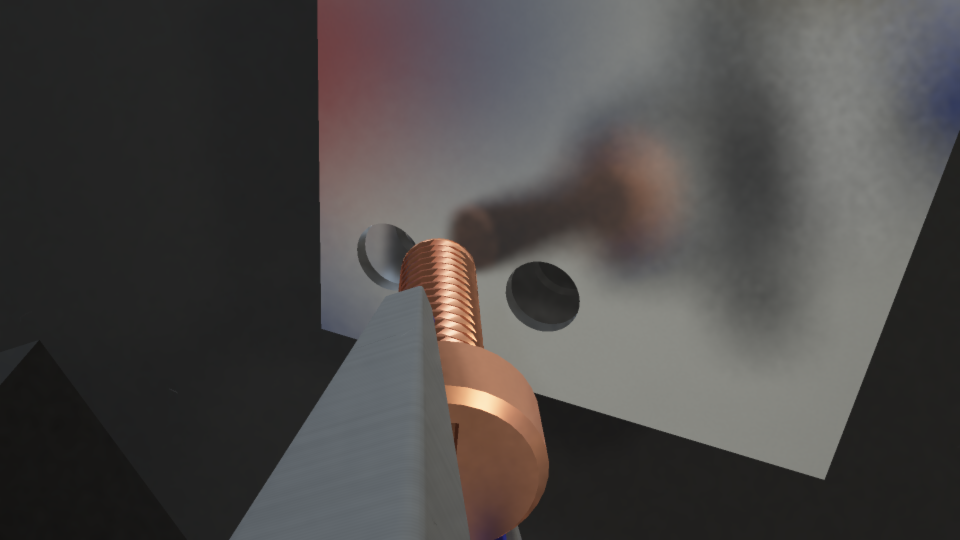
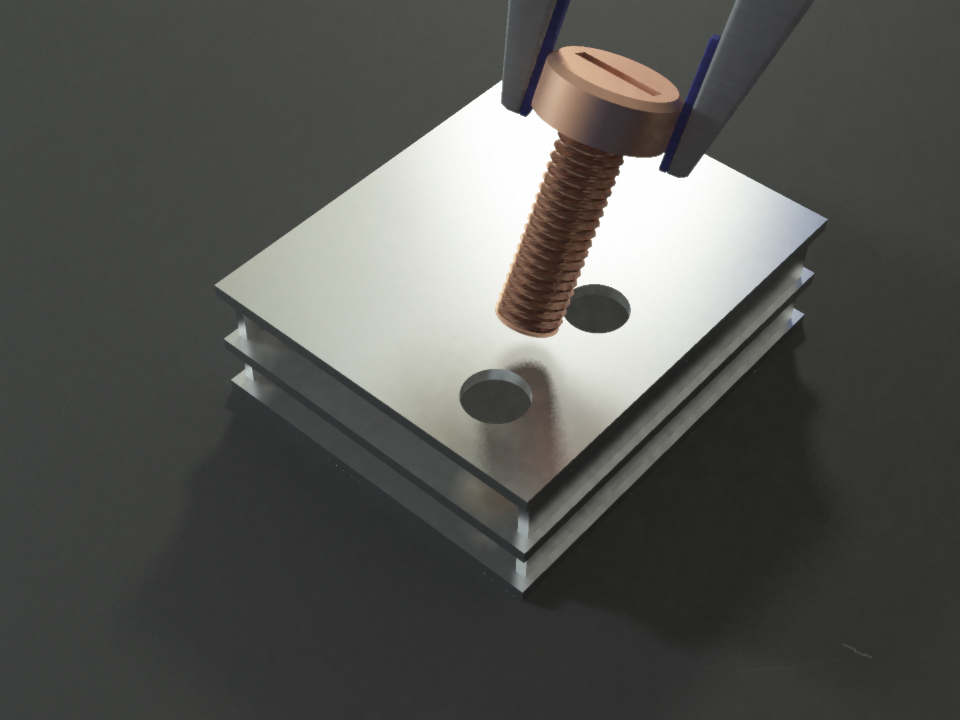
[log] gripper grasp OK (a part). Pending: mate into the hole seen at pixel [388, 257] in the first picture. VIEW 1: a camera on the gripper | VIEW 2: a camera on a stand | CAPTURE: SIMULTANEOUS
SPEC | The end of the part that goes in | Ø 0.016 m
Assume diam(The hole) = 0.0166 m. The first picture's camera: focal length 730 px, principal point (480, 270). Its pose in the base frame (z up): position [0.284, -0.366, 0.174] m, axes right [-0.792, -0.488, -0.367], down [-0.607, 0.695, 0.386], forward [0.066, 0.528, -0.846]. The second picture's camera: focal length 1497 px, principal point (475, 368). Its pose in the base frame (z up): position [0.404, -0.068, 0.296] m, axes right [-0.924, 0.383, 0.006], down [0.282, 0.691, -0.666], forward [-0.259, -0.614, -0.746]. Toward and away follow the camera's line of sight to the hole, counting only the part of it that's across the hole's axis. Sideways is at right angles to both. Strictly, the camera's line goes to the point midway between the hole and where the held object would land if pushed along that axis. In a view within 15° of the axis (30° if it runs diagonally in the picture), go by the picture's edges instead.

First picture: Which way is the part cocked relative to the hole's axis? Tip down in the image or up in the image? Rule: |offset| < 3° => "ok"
up
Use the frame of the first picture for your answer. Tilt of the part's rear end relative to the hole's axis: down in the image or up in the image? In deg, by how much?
down, 19°
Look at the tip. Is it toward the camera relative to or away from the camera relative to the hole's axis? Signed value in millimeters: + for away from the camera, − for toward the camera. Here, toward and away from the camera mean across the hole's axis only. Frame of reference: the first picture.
-14
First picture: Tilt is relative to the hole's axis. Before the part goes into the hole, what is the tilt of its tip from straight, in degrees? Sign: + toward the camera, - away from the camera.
-16°
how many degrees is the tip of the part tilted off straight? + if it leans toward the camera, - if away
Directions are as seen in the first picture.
-16°
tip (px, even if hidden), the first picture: (438, 270)
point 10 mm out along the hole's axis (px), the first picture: (367, 274)
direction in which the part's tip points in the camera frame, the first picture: [-0.05, -0.47, 0.88]
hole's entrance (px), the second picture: (495, 396)
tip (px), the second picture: (526, 320)
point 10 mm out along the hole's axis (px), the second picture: (496, 366)
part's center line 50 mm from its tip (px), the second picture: (599, 123)
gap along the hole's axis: 9 mm
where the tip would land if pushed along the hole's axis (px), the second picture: (525, 346)
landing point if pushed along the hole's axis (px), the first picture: (454, 254)
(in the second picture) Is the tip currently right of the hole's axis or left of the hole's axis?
right
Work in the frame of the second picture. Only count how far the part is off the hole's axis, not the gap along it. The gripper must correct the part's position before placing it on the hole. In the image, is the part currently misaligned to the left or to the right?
To the right
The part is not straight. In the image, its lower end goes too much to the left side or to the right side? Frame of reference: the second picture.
left
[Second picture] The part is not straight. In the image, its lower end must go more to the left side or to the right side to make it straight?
right
